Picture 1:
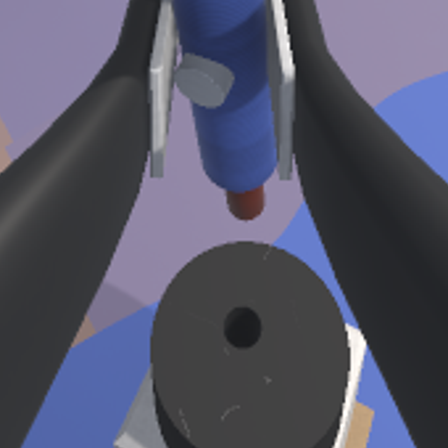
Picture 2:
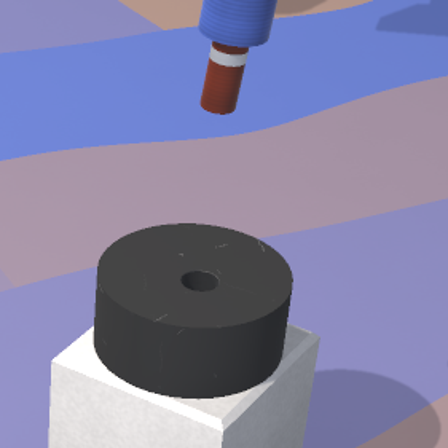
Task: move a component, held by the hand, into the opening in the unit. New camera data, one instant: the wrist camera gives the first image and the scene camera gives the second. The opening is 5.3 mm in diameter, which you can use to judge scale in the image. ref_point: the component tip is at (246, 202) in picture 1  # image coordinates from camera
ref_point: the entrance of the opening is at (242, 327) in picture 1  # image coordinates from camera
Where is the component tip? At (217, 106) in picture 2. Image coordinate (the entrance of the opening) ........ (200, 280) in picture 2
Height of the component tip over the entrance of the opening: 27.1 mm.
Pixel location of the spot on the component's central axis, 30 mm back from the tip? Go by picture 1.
(223, 37)
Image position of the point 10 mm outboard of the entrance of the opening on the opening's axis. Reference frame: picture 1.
(243, 288)
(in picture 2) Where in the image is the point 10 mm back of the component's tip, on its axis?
(233, 32)
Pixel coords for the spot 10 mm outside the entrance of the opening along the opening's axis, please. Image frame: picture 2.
(206, 218)
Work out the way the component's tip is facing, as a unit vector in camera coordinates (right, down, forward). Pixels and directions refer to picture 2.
[-0.09, 0.78, 0.62]
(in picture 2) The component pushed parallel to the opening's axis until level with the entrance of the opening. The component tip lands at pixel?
(199, 285)
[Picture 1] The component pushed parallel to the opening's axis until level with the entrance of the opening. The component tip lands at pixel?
(242, 317)
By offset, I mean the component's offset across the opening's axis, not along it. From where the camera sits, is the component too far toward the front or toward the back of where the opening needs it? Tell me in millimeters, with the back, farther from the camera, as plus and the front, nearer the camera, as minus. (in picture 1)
+1.2 mm
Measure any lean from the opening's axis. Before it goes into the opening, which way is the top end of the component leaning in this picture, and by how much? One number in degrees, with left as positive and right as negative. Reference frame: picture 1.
5°
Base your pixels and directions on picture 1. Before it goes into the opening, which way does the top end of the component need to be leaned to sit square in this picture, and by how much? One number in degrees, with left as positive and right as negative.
-5°
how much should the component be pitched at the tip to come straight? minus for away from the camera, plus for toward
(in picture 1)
+3°
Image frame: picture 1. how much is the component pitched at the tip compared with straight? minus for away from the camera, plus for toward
-3°
